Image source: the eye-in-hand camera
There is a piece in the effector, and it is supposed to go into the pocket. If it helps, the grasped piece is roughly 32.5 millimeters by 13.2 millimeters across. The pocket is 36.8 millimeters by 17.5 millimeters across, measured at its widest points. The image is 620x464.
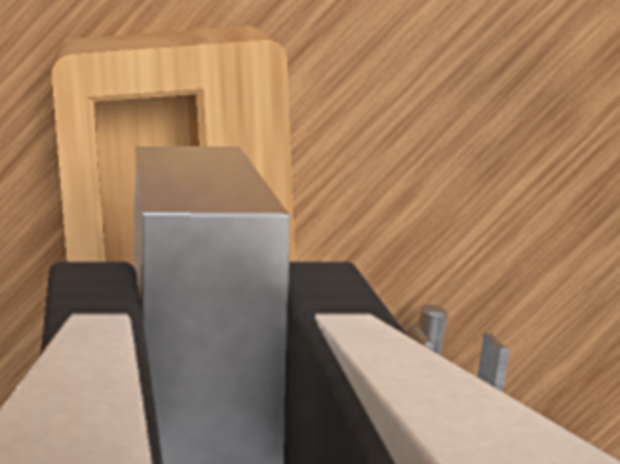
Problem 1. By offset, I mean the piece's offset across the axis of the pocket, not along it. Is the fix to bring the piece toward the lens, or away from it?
Away from the lens, 4 mm.

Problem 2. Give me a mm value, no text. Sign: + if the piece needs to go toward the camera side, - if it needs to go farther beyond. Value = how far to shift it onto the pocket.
-4

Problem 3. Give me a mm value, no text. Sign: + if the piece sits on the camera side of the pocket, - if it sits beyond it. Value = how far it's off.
4

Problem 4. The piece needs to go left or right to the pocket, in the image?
Left

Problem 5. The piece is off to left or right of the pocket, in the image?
Right

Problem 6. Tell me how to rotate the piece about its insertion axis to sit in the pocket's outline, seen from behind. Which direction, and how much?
Counterclockwise, 4 degrees

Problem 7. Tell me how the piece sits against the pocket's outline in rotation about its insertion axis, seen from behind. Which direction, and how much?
Clockwise, 4 degrees

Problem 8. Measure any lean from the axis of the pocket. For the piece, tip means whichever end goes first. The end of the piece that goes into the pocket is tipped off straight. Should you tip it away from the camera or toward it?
toward

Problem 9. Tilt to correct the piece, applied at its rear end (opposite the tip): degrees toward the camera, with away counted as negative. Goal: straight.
-5°

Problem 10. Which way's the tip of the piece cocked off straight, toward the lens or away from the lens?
Away
